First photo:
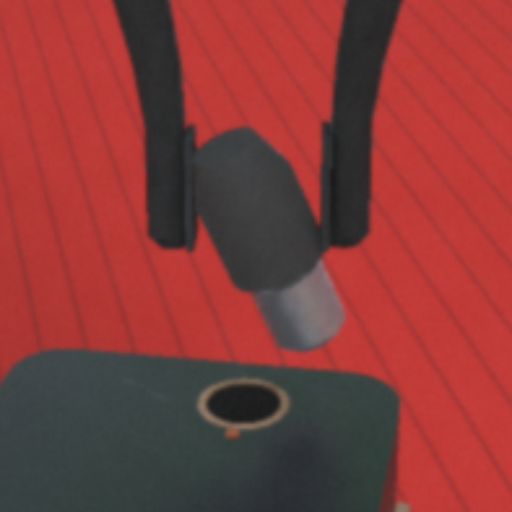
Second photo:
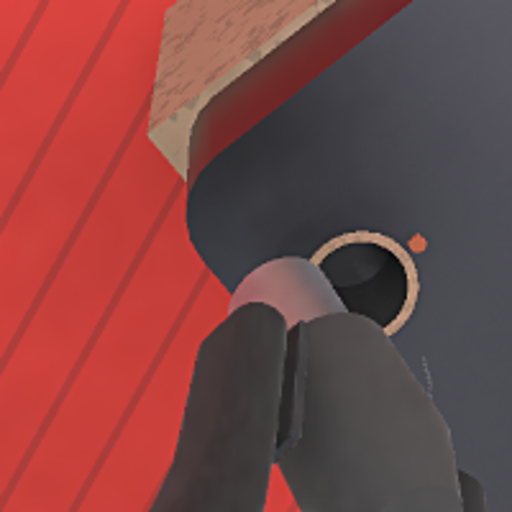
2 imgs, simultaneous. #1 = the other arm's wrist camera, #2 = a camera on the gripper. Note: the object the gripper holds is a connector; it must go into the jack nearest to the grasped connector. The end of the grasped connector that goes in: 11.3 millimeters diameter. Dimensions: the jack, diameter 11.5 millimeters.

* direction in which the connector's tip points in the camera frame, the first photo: [0.45, 0.76, 0.48]
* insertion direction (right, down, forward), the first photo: [0.08, 0.84, 0.54]
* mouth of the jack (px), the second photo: (359,288)
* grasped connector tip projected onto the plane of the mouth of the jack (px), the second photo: (268,258)
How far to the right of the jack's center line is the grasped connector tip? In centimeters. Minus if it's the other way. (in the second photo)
-1.0
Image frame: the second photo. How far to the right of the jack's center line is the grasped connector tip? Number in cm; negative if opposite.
-1.0
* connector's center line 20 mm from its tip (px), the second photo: (346,419)
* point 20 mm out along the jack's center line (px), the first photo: (241,288)
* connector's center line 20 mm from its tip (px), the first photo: (262,228)
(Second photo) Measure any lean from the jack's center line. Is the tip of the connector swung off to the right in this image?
No.
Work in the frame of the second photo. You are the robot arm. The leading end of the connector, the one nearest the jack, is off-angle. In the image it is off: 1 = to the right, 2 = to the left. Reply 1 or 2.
2
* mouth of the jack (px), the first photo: (243,403)
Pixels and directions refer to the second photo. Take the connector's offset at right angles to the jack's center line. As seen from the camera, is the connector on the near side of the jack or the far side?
near
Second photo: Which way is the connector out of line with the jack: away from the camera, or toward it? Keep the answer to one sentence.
It is out of line toward the camera.
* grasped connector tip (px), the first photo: (313,335)
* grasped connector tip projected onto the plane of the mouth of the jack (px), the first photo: (313,388)
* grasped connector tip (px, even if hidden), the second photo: (272,293)
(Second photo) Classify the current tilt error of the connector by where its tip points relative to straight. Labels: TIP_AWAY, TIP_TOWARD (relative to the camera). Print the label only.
TIP_TOWARD
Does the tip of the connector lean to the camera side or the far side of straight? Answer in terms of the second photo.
It leans to the camera side, by 17°.
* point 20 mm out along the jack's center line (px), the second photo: (382,371)
